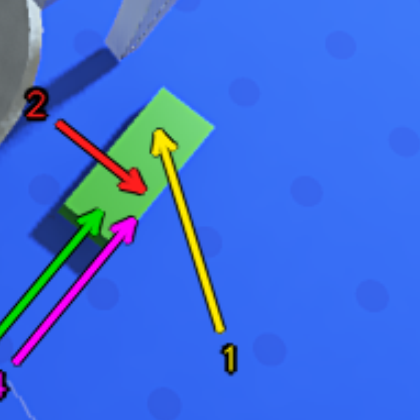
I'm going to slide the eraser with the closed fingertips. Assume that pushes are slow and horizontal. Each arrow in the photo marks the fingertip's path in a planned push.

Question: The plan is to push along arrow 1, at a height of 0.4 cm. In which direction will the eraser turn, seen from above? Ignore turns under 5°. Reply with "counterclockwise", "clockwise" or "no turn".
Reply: counterclockwise
